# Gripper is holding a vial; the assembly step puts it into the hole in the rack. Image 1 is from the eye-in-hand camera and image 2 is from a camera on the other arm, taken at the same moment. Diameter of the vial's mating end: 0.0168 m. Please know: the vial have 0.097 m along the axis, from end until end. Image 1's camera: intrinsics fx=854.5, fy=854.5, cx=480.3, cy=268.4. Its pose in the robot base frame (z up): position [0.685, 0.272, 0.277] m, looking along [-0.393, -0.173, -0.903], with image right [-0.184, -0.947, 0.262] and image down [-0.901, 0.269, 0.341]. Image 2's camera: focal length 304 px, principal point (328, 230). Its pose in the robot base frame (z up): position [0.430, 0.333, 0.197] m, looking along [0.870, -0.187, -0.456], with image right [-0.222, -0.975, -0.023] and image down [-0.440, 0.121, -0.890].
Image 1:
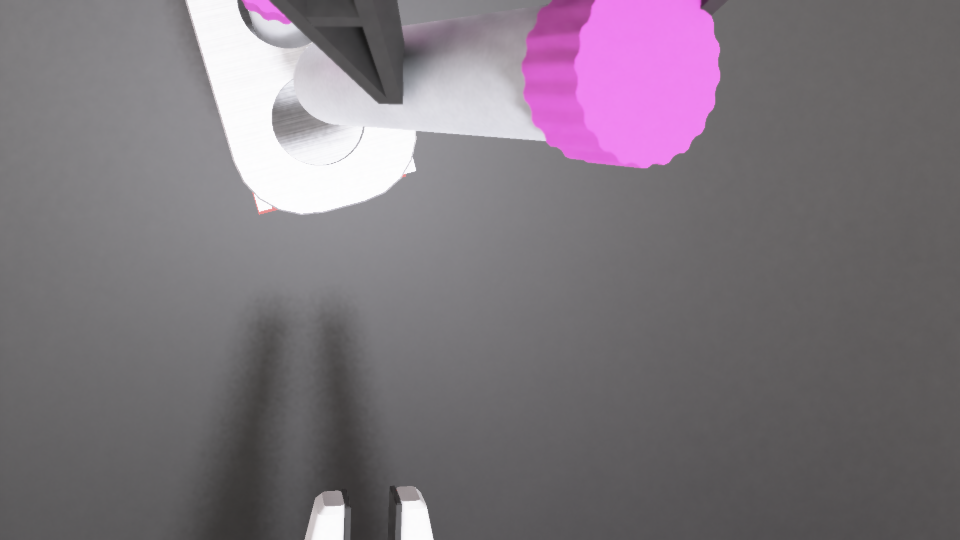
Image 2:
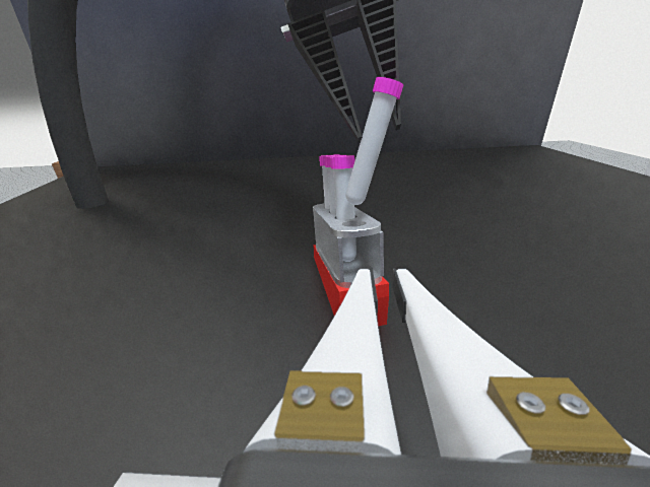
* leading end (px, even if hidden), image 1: (321, 81)
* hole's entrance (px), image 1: (318, 119)
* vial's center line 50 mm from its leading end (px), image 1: (441, 77)
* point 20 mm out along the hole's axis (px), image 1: (322, 117)
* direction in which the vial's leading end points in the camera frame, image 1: [-0.52, -0.17, 0.83]
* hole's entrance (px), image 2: (353, 223)
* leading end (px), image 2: (352, 204)
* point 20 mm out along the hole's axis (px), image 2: (352, 199)
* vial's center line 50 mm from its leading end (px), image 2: (370, 144)
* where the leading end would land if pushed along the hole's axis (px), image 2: (353, 221)
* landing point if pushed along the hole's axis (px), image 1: (318, 85)
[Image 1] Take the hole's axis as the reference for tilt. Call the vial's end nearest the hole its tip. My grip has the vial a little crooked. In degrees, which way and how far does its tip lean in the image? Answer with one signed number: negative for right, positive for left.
19°
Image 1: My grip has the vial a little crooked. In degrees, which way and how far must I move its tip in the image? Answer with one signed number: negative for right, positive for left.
-19°
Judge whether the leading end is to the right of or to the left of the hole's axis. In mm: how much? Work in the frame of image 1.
right, 0.2 mm
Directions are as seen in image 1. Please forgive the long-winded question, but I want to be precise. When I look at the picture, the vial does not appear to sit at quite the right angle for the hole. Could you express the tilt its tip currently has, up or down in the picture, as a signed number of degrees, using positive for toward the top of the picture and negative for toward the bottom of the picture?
+2°
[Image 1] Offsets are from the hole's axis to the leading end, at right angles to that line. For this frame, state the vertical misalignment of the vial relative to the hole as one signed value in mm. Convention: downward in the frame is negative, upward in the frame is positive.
+7.3 mm
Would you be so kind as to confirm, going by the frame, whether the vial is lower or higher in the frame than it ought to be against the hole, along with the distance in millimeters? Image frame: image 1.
Higher, 7.3 mm
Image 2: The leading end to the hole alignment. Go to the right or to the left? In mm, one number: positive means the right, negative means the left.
0.1
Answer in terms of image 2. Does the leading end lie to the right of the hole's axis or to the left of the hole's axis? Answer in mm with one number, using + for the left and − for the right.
0.1
